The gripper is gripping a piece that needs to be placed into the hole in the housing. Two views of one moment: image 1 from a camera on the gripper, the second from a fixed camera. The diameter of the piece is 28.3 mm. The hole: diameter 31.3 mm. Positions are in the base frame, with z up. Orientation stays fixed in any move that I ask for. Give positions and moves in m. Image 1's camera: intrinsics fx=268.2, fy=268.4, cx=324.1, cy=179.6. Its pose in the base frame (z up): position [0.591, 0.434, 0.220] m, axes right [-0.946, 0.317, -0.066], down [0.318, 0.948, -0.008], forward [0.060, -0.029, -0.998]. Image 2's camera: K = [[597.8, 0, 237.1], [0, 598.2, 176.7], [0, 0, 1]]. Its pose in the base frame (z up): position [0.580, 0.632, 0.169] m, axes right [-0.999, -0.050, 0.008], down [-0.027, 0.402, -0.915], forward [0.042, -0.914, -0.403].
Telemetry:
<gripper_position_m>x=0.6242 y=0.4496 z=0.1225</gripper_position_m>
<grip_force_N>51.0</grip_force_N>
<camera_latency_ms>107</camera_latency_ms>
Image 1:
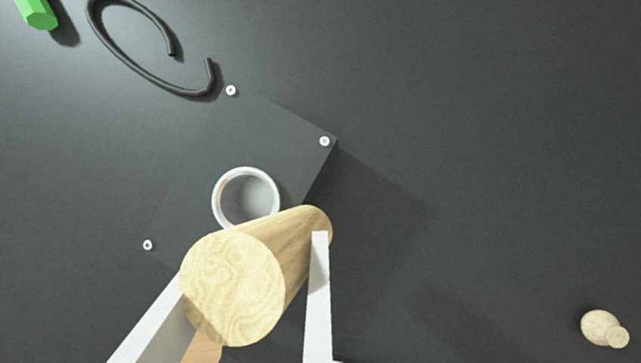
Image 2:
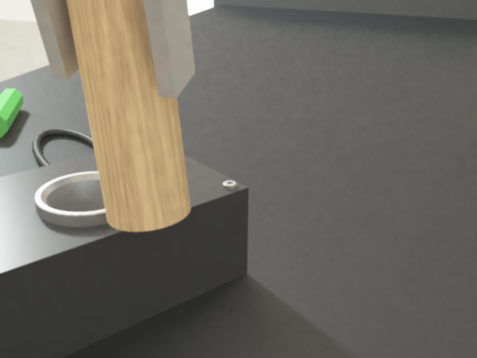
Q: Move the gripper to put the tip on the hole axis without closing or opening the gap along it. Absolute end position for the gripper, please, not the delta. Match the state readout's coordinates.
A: x=0.6530 y=0.4237 z=0.1225
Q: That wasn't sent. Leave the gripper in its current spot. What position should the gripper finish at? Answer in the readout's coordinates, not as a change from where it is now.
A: x=0.6242 y=0.4496 z=0.1225
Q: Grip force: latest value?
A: 51.0 N
